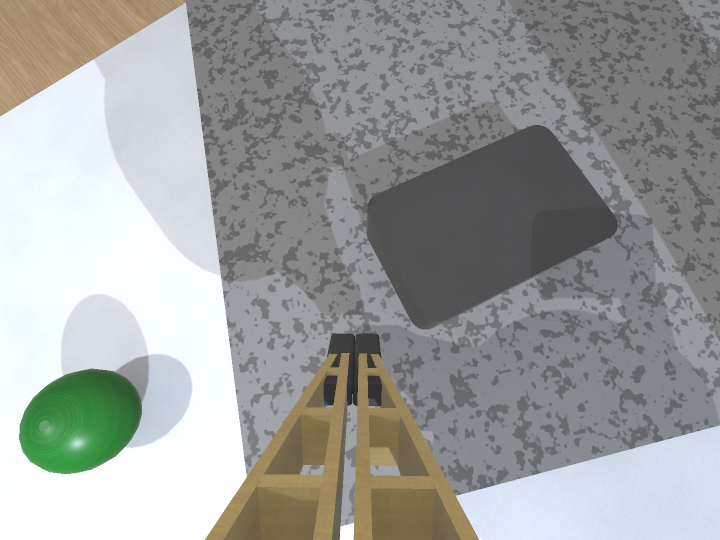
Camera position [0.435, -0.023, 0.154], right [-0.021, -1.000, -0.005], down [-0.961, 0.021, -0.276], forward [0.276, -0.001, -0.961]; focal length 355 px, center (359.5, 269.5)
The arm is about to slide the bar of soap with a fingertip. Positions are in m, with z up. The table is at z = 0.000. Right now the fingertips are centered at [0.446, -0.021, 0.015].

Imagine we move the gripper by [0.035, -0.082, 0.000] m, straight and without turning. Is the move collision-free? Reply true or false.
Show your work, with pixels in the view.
Path of the gripper's tip: [355, 342] to [553, 252]
Height above the table: 0.015 m to 0.015 m
After 0.018 m, a finger hits the bar of soap at [419, 316].
Answer: false
